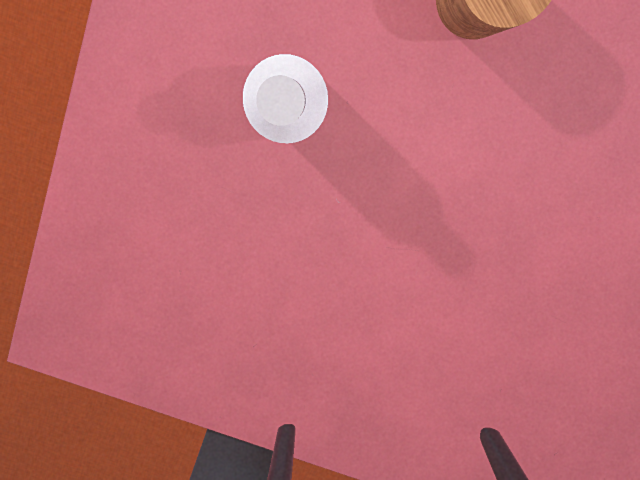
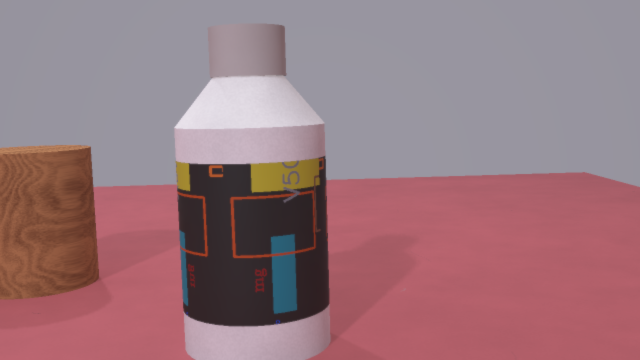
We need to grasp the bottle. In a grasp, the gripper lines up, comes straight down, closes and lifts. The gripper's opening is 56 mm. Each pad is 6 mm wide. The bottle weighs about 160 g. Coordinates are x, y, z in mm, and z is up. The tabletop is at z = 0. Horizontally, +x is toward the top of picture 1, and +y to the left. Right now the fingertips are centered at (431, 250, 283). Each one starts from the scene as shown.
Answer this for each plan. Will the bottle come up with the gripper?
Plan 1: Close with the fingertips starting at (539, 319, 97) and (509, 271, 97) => Yes
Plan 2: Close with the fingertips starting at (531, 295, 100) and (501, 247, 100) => No
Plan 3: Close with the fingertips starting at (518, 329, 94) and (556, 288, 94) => No
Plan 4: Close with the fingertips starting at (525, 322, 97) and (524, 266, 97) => Yes
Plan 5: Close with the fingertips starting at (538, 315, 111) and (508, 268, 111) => Yes
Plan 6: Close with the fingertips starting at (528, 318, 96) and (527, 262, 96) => Yes
